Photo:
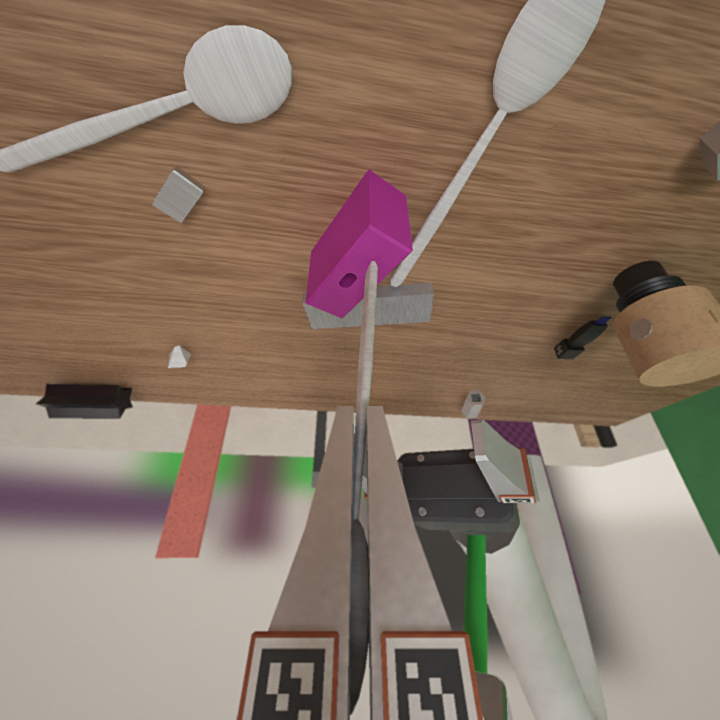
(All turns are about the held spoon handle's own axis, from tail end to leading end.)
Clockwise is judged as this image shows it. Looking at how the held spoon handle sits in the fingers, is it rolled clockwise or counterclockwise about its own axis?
clockwise
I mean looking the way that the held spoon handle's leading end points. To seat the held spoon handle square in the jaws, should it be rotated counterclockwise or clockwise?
counterclockwise
